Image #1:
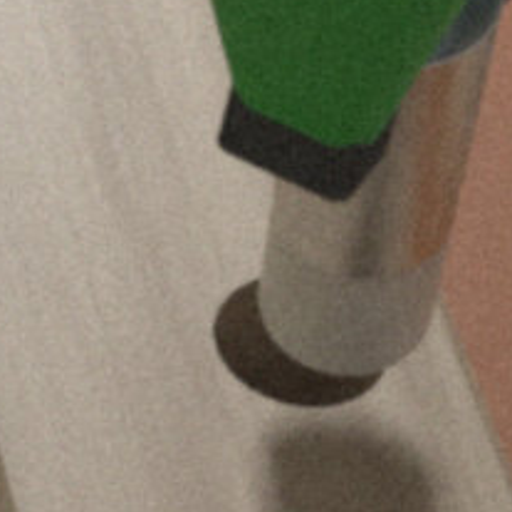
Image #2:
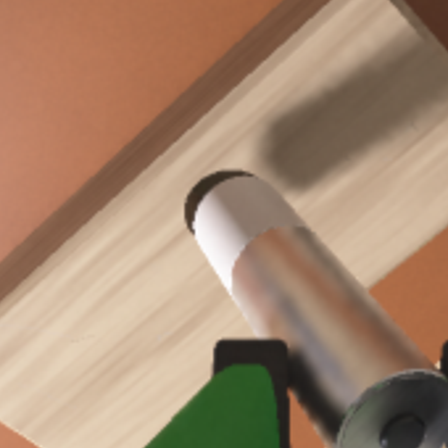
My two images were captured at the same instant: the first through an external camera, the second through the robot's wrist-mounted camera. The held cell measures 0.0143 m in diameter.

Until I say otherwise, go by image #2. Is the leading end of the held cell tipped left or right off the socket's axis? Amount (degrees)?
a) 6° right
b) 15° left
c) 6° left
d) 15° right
b

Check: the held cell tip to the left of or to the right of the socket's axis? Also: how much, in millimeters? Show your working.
Leading end at (238, 218), socket at (229, 210)
Gap along the axis ≈ 8.0 mm
Pushed straight in, it lands at (235, 193)
Its miss has a component of 7.4 px right
Scale that way ≈ 6.19 px/mm
Offset = 7.4 / 6.19 = 1.2 mm
Answer: 1.2 mm right

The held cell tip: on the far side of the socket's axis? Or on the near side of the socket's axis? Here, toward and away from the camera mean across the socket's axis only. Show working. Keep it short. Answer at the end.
Image #2: leading end at (238, 218), socket at (229, 210)
Image #1: leading end at (345, 300), socket at (300, 340)
Let g be the gap along the axis, d the offset away from image #2's camera, and s the offset to the right in image #2
s ≈ 1.2 mm
In image #2 it looks 1.3 mm out along the axis: 0.48 g + 0.88 d - 0.01 s = 1.3
In image #1 it looks 4.1 mm out along the axis: 0.67 g + 0.13 d - 0.73 s = 4.1
Solving: g = 8.0 mm, d = -2.9 mm
Answer: Near side

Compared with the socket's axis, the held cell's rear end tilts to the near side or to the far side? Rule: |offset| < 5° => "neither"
neither

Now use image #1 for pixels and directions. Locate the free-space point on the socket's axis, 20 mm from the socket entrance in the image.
(343, 180)

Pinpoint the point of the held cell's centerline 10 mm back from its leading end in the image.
(356, 243)

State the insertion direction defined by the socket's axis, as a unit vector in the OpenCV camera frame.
[-0.01, 0.65, 0.76]

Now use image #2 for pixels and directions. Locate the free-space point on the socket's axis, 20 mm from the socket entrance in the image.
(238, 278)

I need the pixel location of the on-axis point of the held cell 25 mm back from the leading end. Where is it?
(302, 303)

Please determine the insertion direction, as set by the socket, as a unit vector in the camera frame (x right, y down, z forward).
[-0.11, -0.42, 0.90]

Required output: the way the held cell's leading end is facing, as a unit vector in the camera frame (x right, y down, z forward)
[-0.36, -0.37, 0.86]

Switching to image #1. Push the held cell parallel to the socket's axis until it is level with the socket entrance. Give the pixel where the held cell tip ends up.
(328, 362)

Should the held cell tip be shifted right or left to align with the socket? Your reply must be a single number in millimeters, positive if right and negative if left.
-2.7

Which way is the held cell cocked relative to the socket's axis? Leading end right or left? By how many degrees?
2° right

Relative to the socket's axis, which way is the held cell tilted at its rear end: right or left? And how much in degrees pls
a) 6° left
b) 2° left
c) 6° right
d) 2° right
b
